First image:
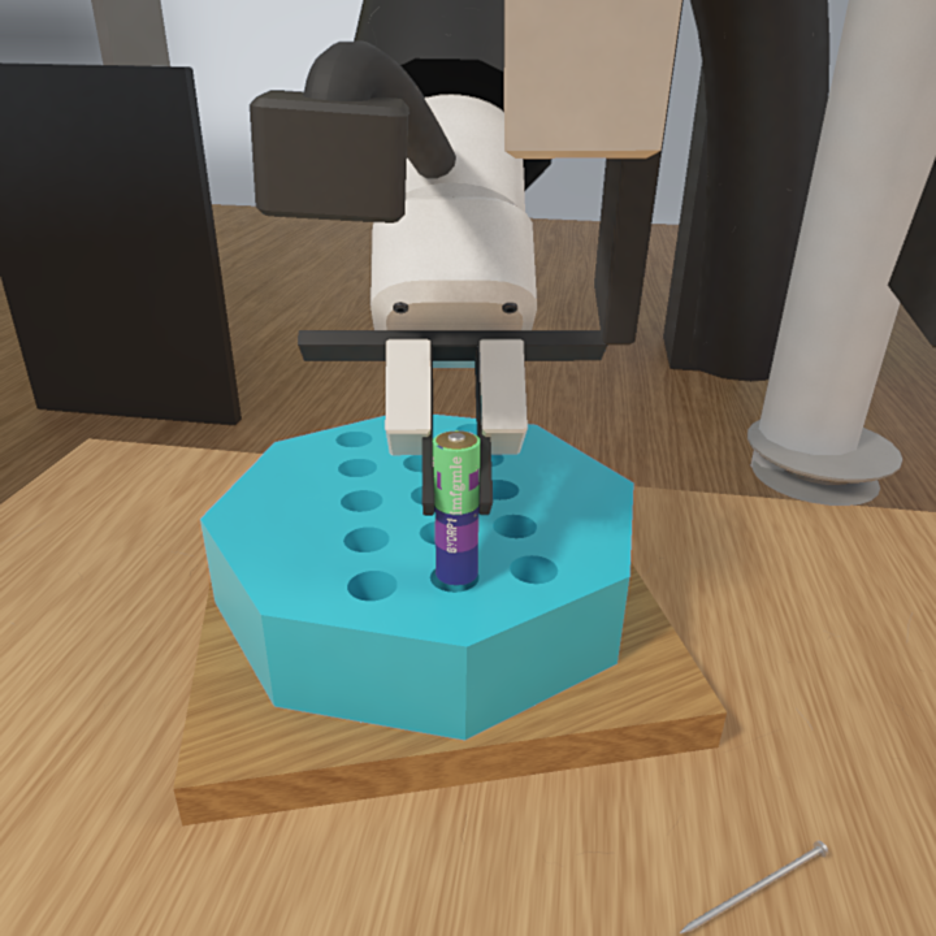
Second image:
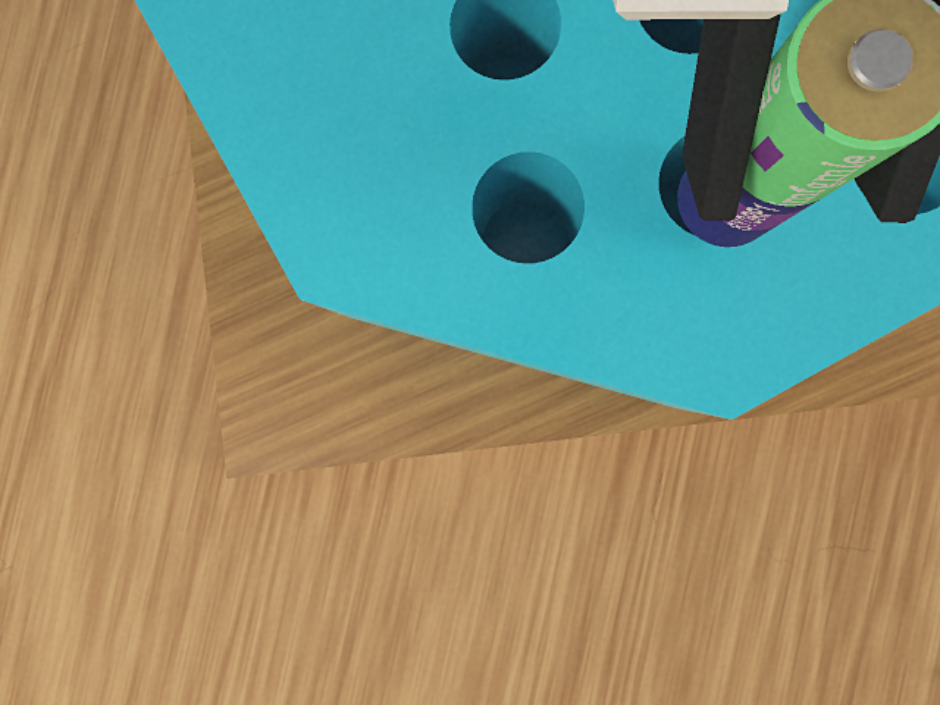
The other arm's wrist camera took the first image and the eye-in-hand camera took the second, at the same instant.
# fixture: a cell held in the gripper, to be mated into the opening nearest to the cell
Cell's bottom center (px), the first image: (456, 573)
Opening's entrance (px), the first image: (454, 577)
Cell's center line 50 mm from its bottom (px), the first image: (456, 439)
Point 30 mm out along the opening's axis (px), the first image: (455, 502)
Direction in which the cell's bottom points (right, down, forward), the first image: [0.00, 0.88, 0.47]
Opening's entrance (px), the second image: (716, 182)
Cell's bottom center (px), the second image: (727, 198)
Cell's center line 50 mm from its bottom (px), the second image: (876, 63)
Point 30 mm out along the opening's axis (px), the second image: (781, 119)
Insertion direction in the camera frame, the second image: [0.06, 0.03, 1.00]
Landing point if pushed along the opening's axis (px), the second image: (720, 203)
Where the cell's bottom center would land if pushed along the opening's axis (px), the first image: (456, 582)
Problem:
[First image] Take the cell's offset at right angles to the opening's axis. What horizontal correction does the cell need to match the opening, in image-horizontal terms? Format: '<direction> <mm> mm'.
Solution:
left 0.8 mm
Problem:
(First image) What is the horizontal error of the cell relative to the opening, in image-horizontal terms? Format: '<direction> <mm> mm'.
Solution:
right 0.8 mm
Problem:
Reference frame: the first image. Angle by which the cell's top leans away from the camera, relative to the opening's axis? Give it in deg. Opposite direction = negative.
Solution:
0.4
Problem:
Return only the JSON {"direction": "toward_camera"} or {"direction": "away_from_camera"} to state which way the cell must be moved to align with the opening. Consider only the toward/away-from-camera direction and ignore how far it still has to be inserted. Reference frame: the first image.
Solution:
{"direction": "away_from_camera"}
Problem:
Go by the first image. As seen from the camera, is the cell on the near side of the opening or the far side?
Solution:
near
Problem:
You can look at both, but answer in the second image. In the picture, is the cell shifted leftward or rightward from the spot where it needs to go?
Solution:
It's shifted rightward.
